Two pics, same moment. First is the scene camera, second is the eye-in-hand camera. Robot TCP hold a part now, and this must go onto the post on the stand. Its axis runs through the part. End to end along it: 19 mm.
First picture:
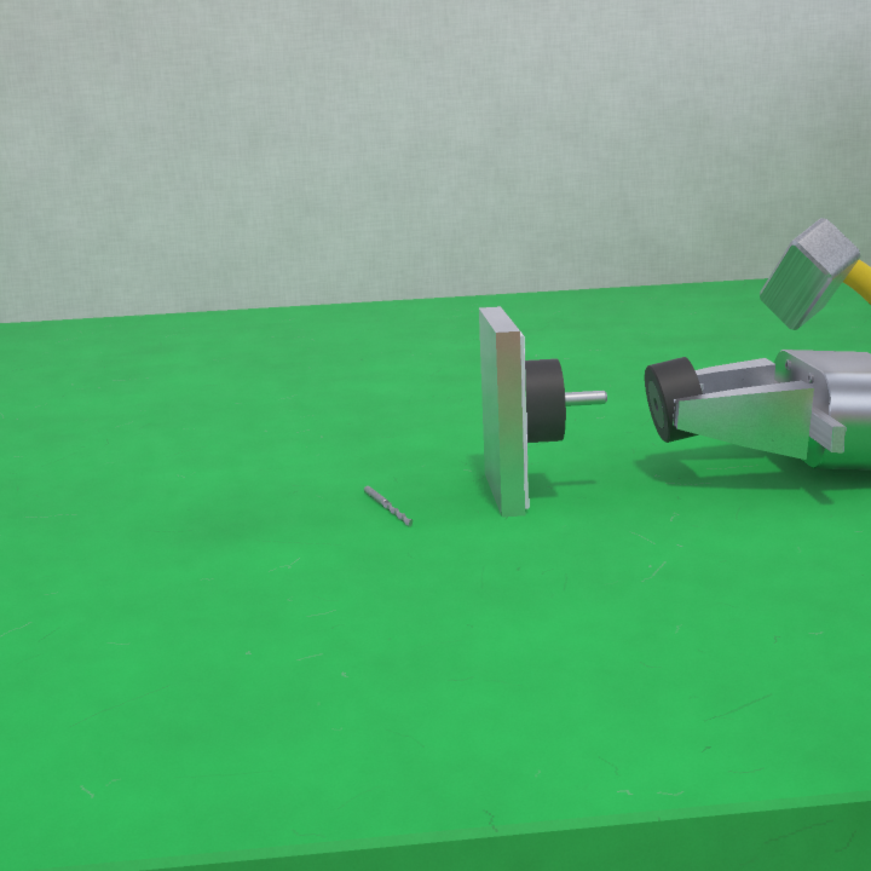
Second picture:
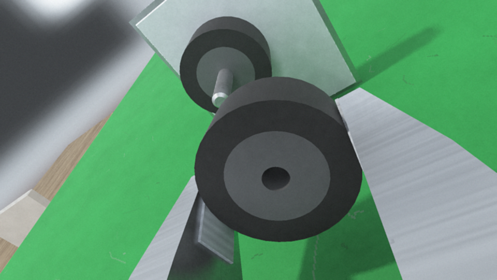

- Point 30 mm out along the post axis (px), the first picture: (669, 393)
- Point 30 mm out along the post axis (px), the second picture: (210, 153)
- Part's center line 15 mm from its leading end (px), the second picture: (276, 170)
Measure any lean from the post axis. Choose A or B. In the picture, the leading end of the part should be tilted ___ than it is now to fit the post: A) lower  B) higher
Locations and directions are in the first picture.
B
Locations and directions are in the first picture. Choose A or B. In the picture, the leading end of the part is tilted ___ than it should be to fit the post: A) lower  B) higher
A
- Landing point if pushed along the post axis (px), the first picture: (599, 407)
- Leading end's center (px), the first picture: (656, 404)
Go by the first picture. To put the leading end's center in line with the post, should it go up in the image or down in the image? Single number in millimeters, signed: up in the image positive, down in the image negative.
+4.9
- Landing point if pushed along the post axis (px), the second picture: (273, 96)
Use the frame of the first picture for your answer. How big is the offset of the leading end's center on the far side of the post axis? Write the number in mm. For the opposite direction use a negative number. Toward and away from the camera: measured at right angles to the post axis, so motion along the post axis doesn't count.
+18.6
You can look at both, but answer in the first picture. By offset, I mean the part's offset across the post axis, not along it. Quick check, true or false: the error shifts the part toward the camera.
False
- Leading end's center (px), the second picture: (277, 142)
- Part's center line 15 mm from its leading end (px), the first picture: (685, 397)
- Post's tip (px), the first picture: (606, 397)
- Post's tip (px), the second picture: (220, 101)
